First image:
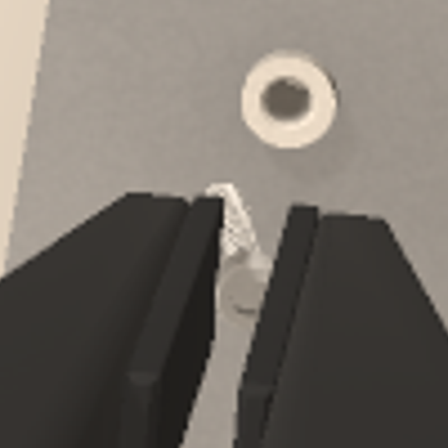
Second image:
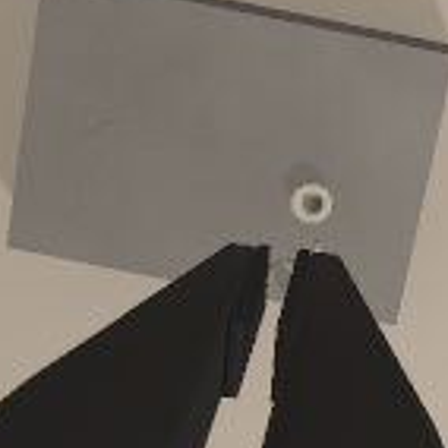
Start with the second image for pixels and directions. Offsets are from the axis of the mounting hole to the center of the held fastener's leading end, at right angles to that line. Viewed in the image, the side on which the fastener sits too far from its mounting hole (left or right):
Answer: Right
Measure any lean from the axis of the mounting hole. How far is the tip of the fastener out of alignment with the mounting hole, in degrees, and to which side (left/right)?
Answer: 12.6 degrees, right
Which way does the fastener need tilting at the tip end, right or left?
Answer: Left
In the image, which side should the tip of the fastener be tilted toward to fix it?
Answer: Left
